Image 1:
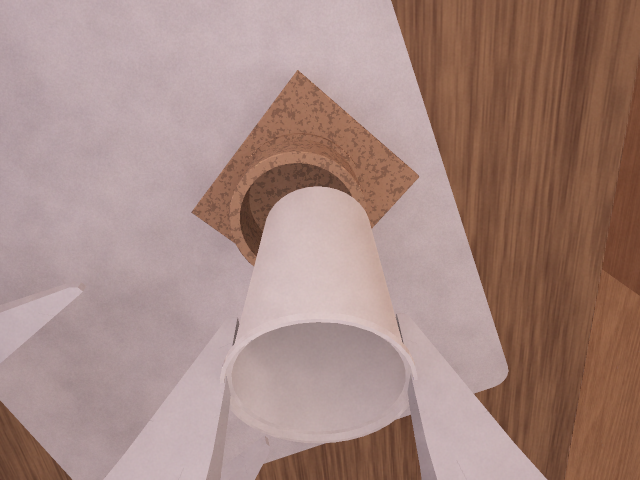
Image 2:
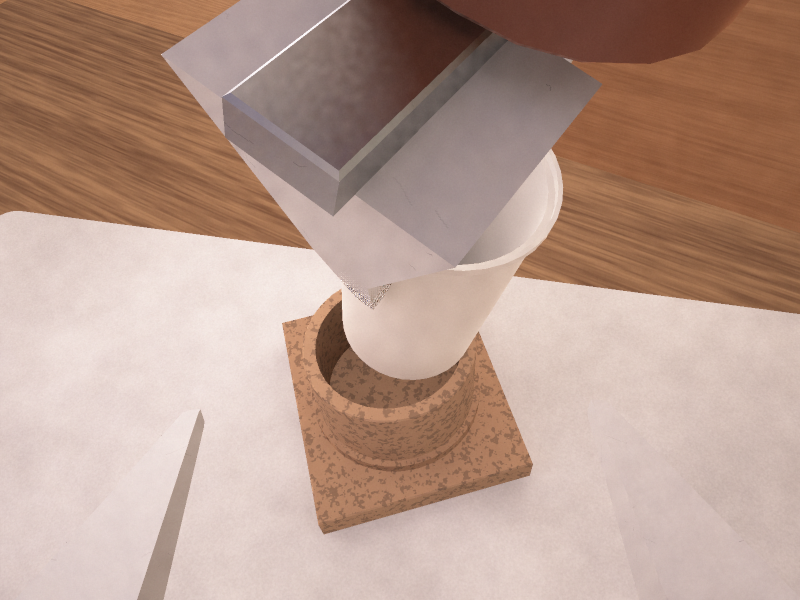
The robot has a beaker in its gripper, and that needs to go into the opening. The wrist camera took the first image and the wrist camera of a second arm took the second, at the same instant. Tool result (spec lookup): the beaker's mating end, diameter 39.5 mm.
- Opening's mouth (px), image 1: (298, 221)
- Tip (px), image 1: (317, 233)
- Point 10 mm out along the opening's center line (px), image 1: (297, 230)
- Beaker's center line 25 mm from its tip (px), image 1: (317, 276)
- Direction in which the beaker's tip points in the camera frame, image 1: [-0.01, -0.58, 0.82]
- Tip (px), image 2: (408, 318)
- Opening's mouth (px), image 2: (388, 341)
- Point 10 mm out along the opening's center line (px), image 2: (385, 323)
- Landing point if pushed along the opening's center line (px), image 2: (409, 329)
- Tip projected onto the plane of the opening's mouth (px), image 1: (317, 227)
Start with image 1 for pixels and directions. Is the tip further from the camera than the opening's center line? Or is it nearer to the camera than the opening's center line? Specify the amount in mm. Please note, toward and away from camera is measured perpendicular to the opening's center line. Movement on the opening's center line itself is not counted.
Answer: 3 mm further
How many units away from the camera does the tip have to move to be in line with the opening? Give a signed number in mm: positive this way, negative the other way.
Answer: -3
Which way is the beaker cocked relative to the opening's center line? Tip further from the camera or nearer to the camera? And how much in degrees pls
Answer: 13 degrees nearer
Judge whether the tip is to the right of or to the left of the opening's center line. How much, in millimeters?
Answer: 7 mm right
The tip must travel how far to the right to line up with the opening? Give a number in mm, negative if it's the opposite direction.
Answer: -7
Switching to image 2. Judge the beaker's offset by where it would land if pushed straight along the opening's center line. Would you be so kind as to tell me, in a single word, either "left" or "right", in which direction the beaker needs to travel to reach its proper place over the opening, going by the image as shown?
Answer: left
